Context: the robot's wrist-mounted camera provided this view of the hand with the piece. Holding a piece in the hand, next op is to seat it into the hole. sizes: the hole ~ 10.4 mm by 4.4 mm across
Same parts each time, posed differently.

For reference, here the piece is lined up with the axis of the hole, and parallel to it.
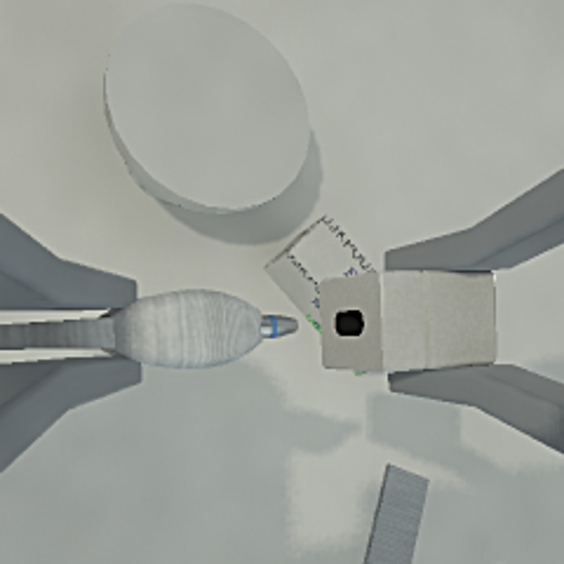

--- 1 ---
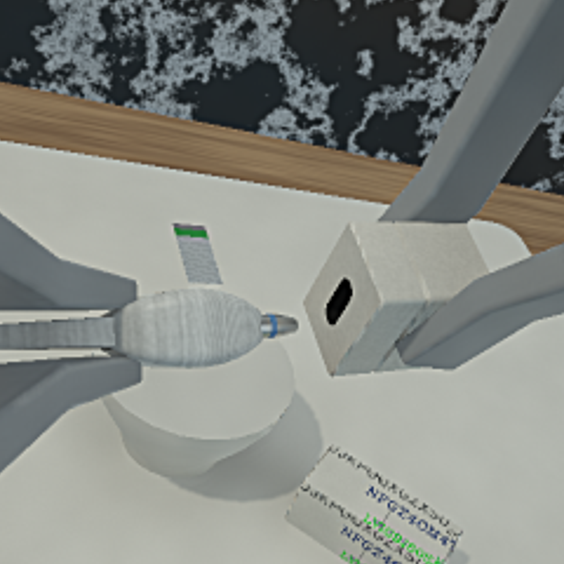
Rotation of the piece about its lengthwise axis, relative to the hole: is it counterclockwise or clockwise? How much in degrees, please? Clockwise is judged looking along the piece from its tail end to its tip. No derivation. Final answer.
clockwise, 32 degrees
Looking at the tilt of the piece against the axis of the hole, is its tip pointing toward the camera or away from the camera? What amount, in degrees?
toward, 1 degree
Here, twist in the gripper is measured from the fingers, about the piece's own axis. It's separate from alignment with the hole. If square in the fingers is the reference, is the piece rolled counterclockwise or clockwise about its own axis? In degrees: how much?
counterclockwise, 1 degree
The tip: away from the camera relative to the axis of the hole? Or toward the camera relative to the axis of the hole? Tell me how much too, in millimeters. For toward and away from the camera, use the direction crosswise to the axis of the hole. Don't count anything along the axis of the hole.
away, 4.4 mm
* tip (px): [290, 325]
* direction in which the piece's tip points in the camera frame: [0.89, -0.07, 0.46]

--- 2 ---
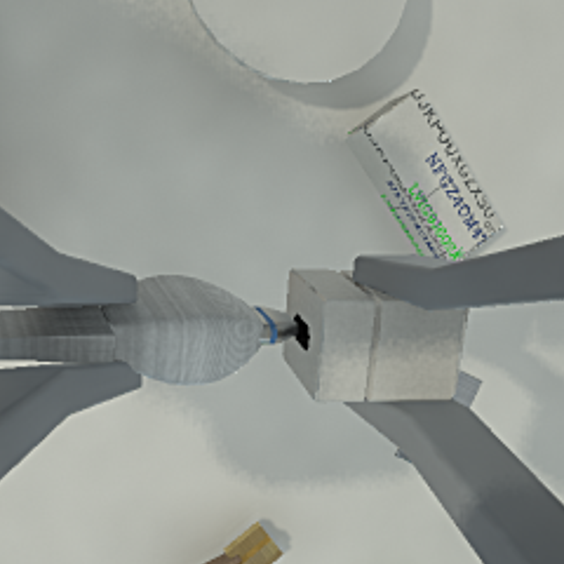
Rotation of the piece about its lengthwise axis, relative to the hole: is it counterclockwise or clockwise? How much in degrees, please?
clockwise, 8 degrees
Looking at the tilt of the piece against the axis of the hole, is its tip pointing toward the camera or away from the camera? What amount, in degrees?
away, 10 degrees
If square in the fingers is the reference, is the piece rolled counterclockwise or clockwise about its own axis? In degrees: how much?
clockwise, 25 degrees
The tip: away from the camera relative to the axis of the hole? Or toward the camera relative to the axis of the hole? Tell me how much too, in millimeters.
away, 4.4 mm
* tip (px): [290, 324]
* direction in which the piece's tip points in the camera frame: [0.89, -0.07, 0.46]

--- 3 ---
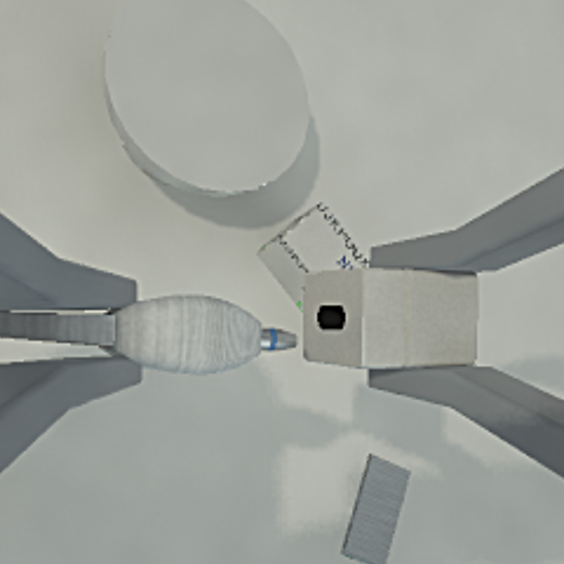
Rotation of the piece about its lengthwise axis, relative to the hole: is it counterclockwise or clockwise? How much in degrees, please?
counterclockwise, 2 degrees
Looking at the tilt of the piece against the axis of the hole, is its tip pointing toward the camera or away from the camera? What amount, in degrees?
0 degrees
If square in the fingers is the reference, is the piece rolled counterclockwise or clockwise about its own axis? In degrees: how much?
0 degrees
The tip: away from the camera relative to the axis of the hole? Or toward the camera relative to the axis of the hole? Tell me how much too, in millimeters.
toward, 1.6 mm
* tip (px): [289, 340]
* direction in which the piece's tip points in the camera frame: [0.88, 0.03, 0.47]

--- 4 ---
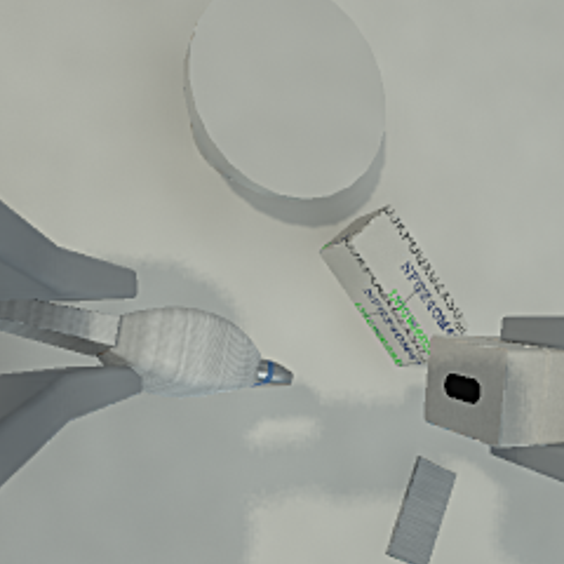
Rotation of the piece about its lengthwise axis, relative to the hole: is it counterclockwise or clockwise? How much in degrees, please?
counterclockwise, 15 degrees
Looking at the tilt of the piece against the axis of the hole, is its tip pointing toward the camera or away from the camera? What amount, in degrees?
away, 2 degrees
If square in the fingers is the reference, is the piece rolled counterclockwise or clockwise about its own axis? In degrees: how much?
counterclockwise, 8 degrees
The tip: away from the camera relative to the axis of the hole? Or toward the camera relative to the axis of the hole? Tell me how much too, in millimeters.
away, 9.3 mm
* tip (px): [284, 379]
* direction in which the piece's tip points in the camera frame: [0.85, 0.21, 0.48]

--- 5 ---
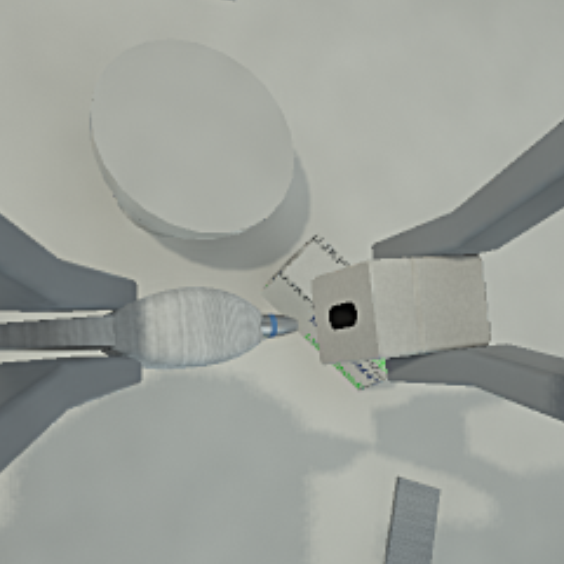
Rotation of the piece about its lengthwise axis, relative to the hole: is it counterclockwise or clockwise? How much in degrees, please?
clockwise, 1 degree
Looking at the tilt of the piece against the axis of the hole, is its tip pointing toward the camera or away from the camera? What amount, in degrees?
0 degrees
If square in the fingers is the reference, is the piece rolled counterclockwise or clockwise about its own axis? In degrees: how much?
counterclockwise, 4 degrees
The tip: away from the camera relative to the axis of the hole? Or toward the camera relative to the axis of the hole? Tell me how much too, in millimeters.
toward, 2.5 mm
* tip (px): [290, 326]
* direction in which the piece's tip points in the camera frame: [0.89, -0.07, 0.46]
